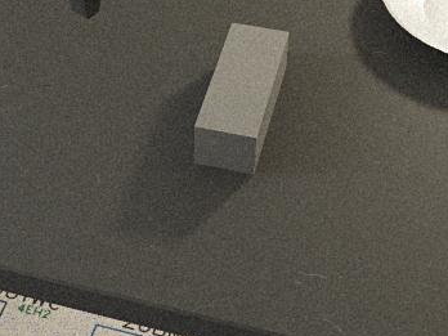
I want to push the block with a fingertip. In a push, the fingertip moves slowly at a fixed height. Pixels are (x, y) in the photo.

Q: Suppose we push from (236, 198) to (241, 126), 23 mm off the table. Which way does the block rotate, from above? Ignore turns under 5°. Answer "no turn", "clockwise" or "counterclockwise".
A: no turn
